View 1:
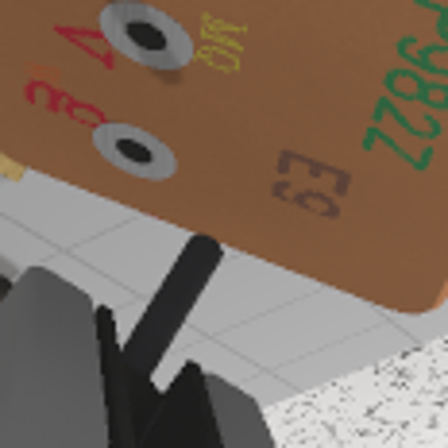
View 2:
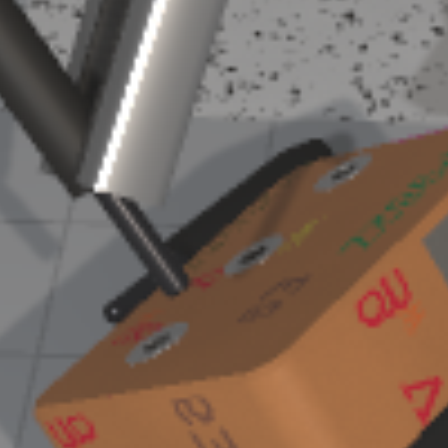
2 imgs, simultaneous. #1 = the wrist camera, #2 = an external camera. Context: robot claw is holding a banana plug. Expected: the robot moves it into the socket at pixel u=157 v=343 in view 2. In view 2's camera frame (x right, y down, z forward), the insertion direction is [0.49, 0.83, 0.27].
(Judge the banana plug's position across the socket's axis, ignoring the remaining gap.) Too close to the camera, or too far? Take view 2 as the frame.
Too close.

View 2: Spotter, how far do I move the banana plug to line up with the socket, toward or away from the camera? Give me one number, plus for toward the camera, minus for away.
-9.4 mm

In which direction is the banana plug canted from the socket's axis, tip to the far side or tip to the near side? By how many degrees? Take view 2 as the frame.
near side, 6°

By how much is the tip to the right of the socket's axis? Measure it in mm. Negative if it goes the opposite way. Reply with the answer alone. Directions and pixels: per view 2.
6.3

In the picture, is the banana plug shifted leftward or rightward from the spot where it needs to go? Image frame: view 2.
It's shifted rightward.

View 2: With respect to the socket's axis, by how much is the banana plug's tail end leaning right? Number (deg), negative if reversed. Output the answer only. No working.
-4

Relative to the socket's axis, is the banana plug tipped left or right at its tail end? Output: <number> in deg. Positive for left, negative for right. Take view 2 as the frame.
4

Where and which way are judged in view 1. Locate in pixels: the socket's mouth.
[134, 151]

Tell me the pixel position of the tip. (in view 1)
[209, 242]

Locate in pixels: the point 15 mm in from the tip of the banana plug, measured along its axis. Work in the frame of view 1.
[139, 357]

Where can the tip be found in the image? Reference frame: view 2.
[180, 291]

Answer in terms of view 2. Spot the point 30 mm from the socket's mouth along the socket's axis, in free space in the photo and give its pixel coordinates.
[40, 157]

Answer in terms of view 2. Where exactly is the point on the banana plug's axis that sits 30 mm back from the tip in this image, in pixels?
[47, 104]

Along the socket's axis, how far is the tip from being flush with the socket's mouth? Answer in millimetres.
6.9 mm

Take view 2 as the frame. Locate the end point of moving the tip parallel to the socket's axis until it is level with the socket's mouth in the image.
[207, 334]

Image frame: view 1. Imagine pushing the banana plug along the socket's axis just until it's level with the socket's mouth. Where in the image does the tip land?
[232, 189]
